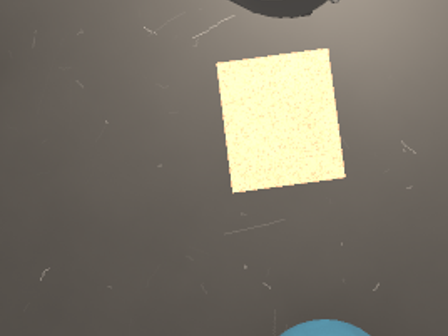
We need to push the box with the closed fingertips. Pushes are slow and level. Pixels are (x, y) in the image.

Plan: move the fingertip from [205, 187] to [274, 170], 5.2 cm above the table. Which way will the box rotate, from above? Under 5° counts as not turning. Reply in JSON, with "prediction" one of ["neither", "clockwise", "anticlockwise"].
{"prediction": "anticlockwise"}
